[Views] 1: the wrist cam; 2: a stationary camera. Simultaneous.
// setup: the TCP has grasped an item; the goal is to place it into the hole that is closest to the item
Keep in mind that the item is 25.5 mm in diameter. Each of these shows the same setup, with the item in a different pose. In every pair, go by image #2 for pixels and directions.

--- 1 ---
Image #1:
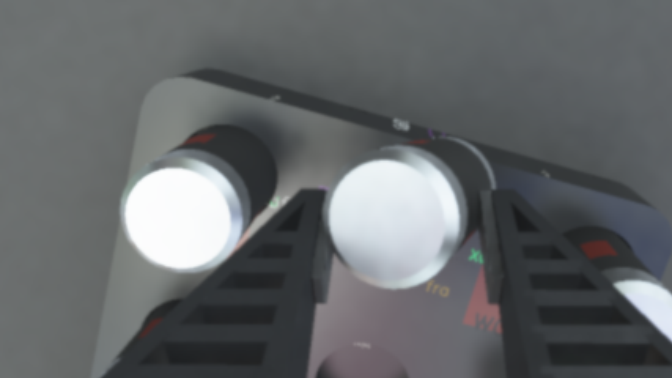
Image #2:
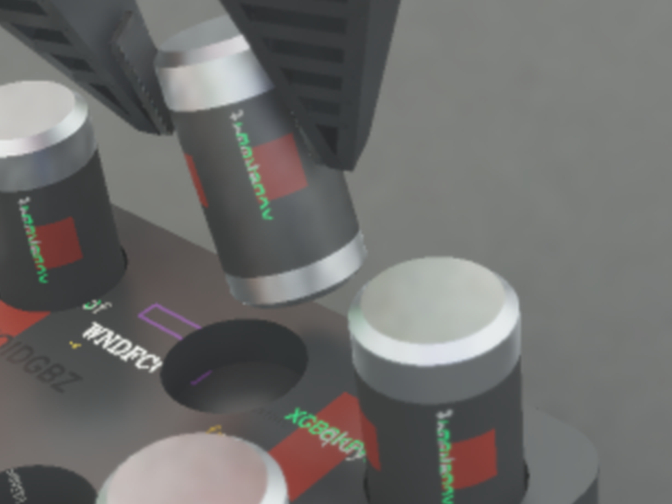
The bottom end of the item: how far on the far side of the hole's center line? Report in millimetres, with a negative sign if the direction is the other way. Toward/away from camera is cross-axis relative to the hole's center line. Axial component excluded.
6.3
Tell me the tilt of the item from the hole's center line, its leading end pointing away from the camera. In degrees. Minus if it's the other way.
-15
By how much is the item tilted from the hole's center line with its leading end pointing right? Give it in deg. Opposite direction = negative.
8
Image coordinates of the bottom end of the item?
(301, 281)
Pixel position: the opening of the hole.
(234, 364)
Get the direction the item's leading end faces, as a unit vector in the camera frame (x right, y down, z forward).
[0.27, 0.86, 0.43]

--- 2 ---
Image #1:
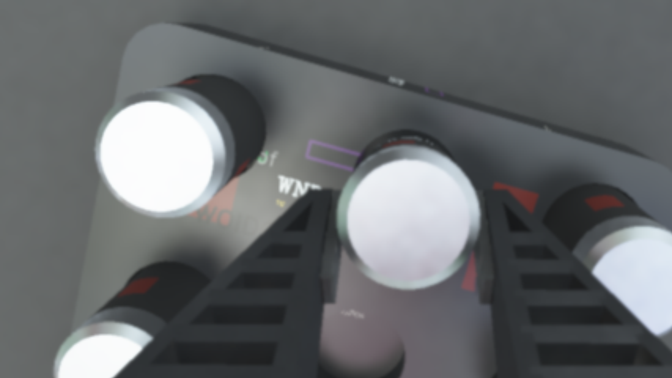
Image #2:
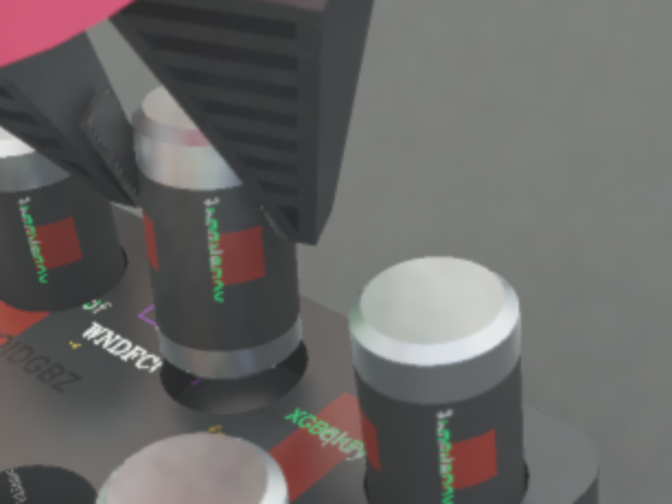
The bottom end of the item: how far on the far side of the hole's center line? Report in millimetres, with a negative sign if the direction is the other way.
-0.5
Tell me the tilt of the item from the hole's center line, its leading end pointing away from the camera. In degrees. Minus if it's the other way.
-5
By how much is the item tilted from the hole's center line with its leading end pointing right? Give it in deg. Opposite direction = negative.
-5
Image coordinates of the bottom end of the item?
(231, 346)
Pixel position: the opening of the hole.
(234, 364)
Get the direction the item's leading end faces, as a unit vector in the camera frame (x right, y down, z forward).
[0.03, 0.82, 0.57]

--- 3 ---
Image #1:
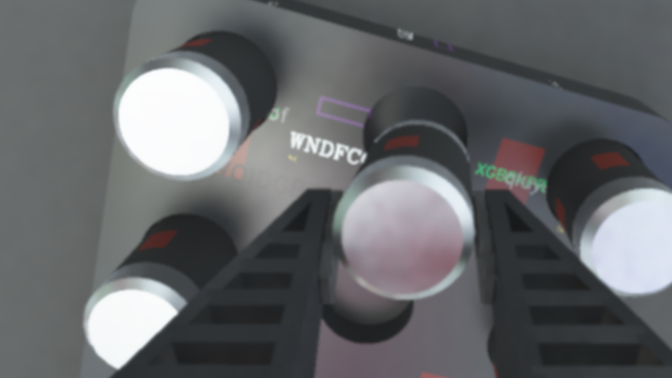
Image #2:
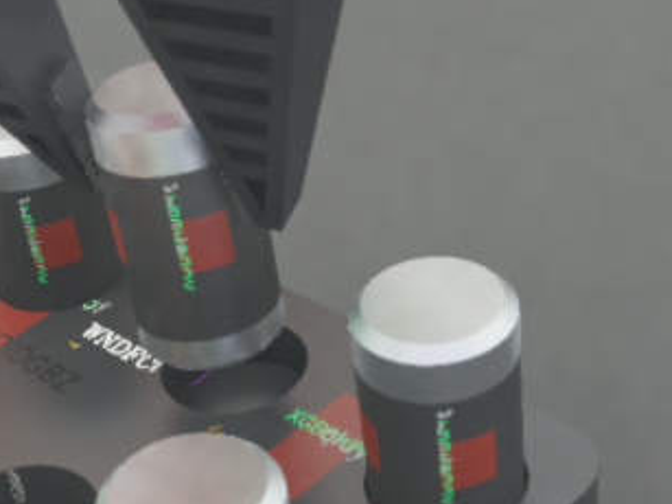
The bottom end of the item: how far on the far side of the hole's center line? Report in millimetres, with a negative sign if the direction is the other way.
-4.4
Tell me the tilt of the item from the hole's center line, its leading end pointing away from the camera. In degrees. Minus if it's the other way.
-6
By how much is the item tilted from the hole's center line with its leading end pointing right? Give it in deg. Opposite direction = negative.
1
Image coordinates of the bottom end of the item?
(215, 335)
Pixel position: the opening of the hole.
(234, 364)
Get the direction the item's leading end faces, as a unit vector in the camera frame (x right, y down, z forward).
[0.13, 0.81, 0.58]
